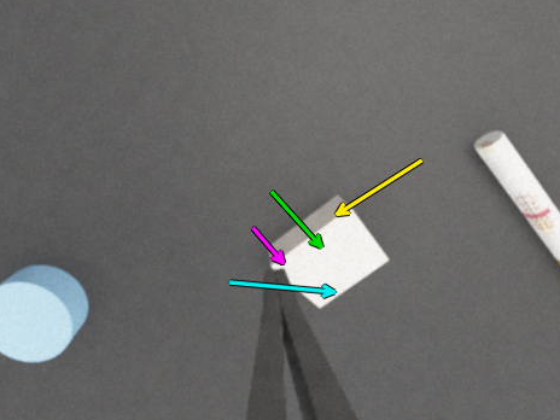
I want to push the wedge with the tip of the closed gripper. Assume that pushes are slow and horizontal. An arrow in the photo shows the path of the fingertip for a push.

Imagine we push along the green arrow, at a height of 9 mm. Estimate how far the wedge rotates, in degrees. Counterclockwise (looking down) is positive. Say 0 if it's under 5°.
0
